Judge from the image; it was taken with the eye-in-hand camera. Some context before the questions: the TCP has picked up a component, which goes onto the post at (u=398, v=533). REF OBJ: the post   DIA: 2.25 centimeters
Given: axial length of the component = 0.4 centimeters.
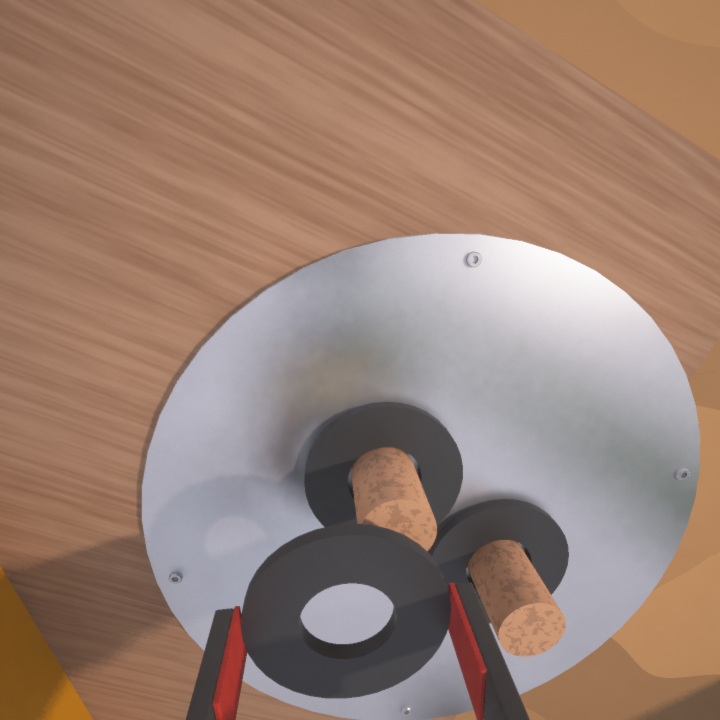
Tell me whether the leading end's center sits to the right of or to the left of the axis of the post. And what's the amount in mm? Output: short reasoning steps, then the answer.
Leading end at [347, 608], post at [398, 533]
Gap along the axis ≈ 9.2 mm
Pushed straight on, it lands at [345, 581]
Its miss has a component of 59.7 px to the left
Scale that way ≈ 3.45 px/mm
Offset = 59.7 / 3.45 = 17.3 mm
Answer: 17.3 mm left
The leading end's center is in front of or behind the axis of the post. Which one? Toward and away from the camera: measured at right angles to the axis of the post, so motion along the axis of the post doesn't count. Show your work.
Leading end at [347, 608], post at [398, 533]
Gap along the axis ≈ 9.2 mm
Pushed straight on, it lands at [345, 581]
Its miss has a component of 38.3 px away from the viewer
Scale that way ≈ 2.8 px/mm
Offset = 38.3 / 2.8 = 13.7 mm
Answer: Behind
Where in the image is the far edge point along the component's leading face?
[360, 680]
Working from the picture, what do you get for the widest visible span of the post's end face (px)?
79
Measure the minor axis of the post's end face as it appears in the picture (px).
64
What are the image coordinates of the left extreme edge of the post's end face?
[359, 540]
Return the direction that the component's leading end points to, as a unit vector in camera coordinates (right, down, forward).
[-0.09, -0.29, 0.95]
